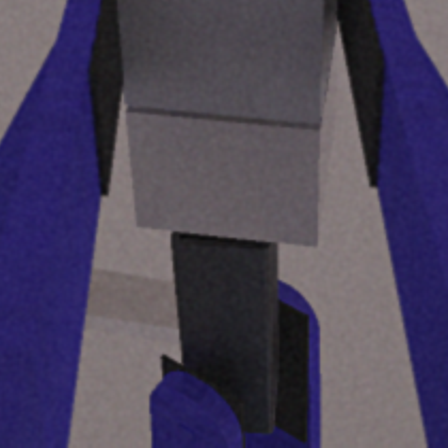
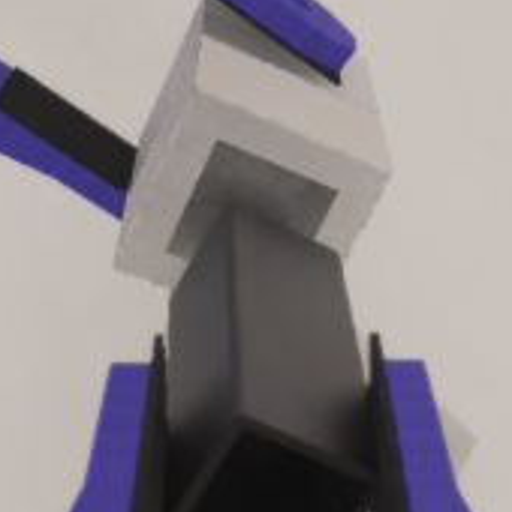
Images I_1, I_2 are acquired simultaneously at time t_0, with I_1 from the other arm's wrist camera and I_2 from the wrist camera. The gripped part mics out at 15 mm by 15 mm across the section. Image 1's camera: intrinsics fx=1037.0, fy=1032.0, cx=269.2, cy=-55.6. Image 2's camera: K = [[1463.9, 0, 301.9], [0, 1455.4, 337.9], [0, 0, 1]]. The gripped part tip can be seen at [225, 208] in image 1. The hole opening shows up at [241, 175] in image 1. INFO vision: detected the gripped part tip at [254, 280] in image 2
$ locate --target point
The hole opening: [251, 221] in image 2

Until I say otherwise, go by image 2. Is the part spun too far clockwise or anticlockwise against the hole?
clockwise
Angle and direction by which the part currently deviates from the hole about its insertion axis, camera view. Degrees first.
4° clockwise
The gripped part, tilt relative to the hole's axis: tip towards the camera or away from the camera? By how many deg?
towards, 1 degree
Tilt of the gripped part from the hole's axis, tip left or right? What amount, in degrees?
left, 2 degrees
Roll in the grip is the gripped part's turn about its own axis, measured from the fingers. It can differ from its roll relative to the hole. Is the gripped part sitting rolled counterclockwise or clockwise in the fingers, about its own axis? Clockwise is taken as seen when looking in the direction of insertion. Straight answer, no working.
clockwise
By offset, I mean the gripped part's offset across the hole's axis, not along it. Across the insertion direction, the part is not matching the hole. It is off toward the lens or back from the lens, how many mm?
Back from the lens, 3.5 mm.
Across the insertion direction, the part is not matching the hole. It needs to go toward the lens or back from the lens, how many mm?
Toward the lens, 3.5 mm.
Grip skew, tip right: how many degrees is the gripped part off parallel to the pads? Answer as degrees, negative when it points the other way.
-2
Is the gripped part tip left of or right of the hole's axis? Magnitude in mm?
right, 0.3 mm
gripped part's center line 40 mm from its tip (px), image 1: [233, 369]
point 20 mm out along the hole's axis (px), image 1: [244, 270]
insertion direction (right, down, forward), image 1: [-0.01, -0.86, -0.51]
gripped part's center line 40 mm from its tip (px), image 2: [269, 470]
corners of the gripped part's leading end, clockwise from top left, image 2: [226, 197], [343, 254], [280, 357], [165, 305]
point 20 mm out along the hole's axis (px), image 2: [251, 293]
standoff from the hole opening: 8.9 mm
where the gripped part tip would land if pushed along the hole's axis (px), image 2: [254, 249]
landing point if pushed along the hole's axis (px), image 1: [223, 165]
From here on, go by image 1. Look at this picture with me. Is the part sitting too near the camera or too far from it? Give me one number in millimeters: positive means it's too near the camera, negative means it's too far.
-2.4 mm
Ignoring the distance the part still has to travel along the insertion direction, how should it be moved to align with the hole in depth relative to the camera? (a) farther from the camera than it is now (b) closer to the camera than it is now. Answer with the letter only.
b
